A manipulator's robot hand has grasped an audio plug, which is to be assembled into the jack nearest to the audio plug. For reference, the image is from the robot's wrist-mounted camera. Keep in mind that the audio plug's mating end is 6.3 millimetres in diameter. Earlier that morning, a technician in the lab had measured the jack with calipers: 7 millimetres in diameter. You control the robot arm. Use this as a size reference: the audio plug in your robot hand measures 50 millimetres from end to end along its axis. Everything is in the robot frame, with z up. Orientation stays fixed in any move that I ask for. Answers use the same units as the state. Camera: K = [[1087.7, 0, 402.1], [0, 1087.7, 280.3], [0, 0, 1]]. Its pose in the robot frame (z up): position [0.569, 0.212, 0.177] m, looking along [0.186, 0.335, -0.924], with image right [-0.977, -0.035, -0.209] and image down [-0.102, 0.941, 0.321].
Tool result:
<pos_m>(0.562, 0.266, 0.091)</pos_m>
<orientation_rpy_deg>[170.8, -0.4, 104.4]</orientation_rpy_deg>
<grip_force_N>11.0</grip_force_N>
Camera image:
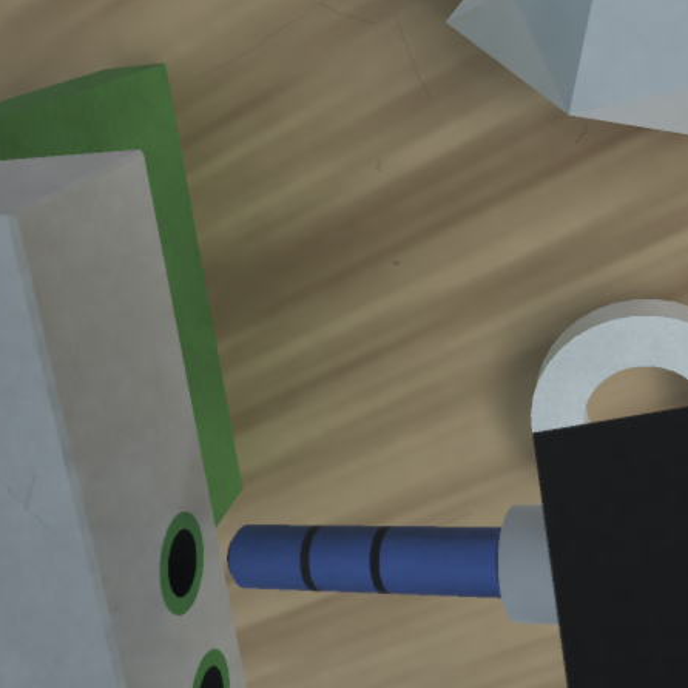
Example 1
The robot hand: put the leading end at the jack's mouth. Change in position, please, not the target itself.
(0.006, 0.001, 0.001)

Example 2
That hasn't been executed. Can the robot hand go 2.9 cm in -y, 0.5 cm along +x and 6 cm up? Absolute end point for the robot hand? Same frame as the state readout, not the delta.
(0.567, 0.237, 0.151)
